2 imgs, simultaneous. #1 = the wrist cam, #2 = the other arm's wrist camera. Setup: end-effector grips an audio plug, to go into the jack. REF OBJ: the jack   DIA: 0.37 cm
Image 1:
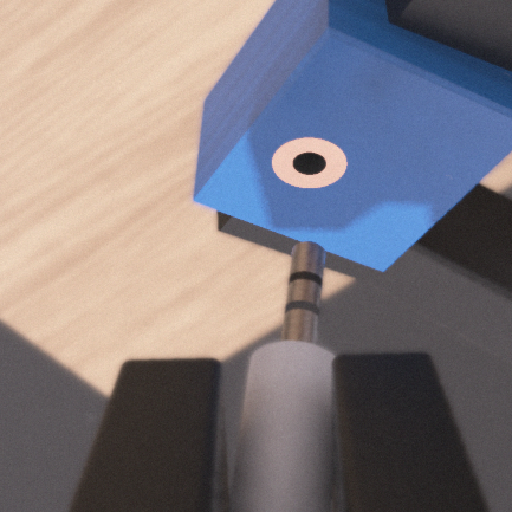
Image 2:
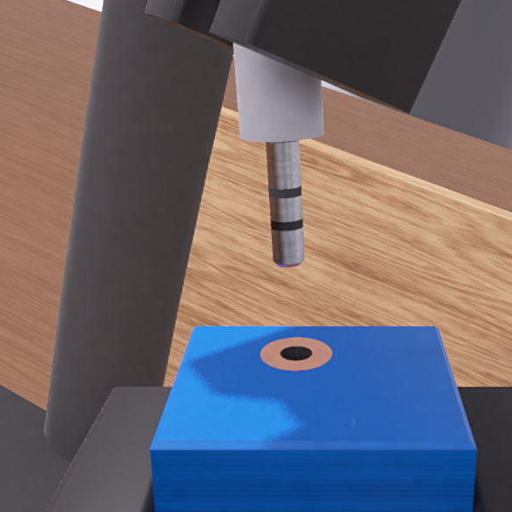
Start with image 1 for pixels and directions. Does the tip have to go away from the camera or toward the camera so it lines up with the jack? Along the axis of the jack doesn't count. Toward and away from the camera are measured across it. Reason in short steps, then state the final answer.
Image 1: tip at (309, 248), jack at (309, 163)
Image 2: tip at (289, 264), jack at (296, 353)
Let g be the gap along the axis, d the offset away from image 1's camera, and s the offset to the right in image 1
s ≈ 0.1 mm
In image 1 it looks 8.7 mm out along the axis: 0.74 g + 0.67 d = 8.7
In image 2 it looks 9.7 mm out along the axis: 0.89 g - 0.21 d - 0.41 s = 9.7
Solving: g = 11.1 mm, d = 0.7 mm
=> toward
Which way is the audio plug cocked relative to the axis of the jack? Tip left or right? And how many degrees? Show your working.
Tip at (309, 248)
20 mm back along its center line: (289, 423)
If it were straight, that would be at (306, 424)
The difference has a component of 17.0 px left
At about 11.09 px/mm, that's 17.0 / 11.09 = 1.5 mm
Its tail end leans asin(1.5 / 20) = 4° that way, so its tip points right
=> right, 4 degrees
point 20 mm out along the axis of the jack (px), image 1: (306, 316)
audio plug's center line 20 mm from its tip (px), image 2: (278, 76)
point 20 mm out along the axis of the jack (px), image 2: (294, 183)
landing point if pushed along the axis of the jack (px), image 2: (290, 355)
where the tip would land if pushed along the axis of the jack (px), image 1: (310, 168)
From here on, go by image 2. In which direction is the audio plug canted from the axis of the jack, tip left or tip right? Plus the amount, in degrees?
right, 2 degrees
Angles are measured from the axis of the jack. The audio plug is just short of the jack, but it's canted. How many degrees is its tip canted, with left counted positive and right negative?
-2°
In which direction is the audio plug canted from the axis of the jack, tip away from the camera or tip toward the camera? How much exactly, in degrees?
toward, 4 degrees
